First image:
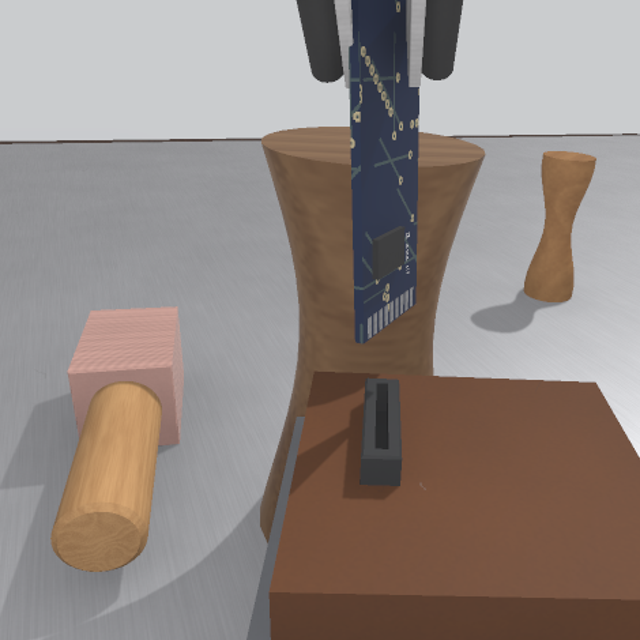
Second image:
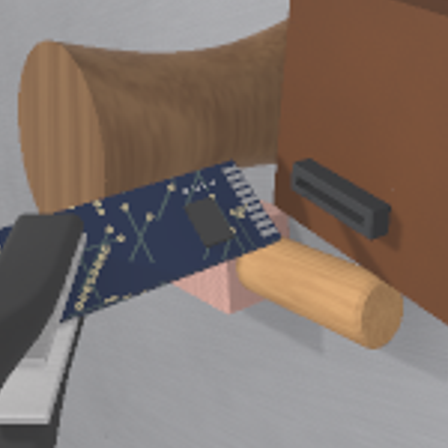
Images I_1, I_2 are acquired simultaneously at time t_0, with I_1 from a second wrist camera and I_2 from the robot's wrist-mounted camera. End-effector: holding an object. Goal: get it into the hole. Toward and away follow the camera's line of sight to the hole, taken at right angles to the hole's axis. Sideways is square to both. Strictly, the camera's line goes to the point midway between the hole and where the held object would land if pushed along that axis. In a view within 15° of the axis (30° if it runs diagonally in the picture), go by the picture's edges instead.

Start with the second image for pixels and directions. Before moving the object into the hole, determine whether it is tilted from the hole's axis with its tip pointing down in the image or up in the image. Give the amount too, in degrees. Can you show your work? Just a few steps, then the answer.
Tip at (256, 199)
30 mm back along its center line: (126, 242)
If it were straight, that would be at (129, 238)
The difference has a component of 3.1 px down in the image
At about 5.58 px/mm, that's 3.1 / 5.58 = 0.6 mm
Its rear end leans asin(0.6 / 30) = 1° that way, so its tip points up in the image
Answer: up, 1°

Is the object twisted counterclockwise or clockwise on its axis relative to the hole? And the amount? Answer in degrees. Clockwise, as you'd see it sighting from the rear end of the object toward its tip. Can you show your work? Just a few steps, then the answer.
Across its tip, its midline runs from (232, 161) to (281, 239)
Matched to the hole, that would run from (229, 178) to (285, 221)
So it's rolled about 27° clockwise
Answer: clockwise, 27°

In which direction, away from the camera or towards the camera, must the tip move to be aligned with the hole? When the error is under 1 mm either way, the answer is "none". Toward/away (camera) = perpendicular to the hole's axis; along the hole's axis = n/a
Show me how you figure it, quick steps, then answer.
The second image: tip at (256, 199), hole at (328, 200)
The first image: tip at (387, 322), hole at (382, 413)
Let g be the gap along the axis, d the offset away from the second image's camera, and s the offset downward in the second image
s ≈ -4.7 mm
In the second image it looks 14.2 mm out along the axis: 0.77 g + 0.64 d + 0.01 s = 14.2
In the first image it looks 0.2 mm across the axis (right is positive): -0.6 d - 0.8 s = 0.2
Solving: g = 13.6 mm, d = 5.9 mm
Answer: towards

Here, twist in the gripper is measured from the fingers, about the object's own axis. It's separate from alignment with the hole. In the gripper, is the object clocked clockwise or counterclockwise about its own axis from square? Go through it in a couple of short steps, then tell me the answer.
Across its tip, its midline runs from (232, 161) to (281, 239)
Square in the fingers, that would run from (229, 179) to (285, 221)
So it's rolled about 27° clockwise
Answer: clockwise

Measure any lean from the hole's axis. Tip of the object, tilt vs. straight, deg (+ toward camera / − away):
3°

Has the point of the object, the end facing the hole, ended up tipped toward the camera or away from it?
Toward the camera

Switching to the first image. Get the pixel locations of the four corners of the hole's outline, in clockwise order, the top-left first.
(376, 383), (388, 383), (388, 449), (374, 448)

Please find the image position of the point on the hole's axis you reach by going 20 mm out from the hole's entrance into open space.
(387, 305)

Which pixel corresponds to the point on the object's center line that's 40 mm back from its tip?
(387, 73)

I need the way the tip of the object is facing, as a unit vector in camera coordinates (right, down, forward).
[-0.01, 0.92, 0.39]

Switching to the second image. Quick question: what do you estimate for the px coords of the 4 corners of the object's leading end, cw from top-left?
(233, 159), (282, 236), (280, 241), (231, 164)

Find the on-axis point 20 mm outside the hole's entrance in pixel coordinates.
(254, 224)

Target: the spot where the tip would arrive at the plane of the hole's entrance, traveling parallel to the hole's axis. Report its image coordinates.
(304, 183)

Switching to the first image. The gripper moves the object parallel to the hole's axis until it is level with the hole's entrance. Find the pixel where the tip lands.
(384, 391)

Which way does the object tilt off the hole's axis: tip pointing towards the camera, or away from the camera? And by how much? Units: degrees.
towards, 2°
